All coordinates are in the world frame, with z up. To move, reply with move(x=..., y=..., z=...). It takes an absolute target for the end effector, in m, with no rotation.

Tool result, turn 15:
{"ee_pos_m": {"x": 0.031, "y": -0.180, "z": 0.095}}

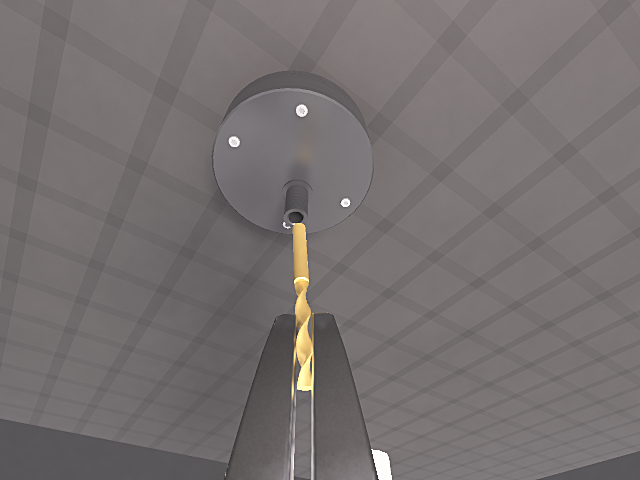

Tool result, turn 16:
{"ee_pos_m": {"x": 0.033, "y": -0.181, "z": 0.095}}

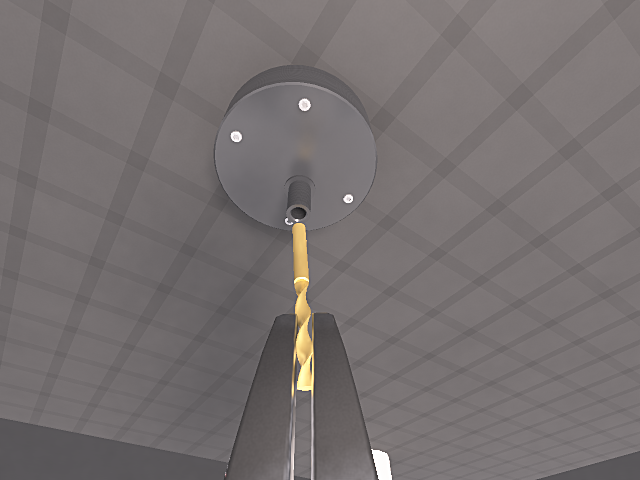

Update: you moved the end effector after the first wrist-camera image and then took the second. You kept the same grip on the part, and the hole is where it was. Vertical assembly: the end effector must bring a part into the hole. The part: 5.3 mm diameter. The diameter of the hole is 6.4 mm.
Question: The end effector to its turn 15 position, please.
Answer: move(x=0.031, y=-0.180, z=0.095)
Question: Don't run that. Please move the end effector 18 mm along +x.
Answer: move(x=0.051, y=-0.181, z=0.095)
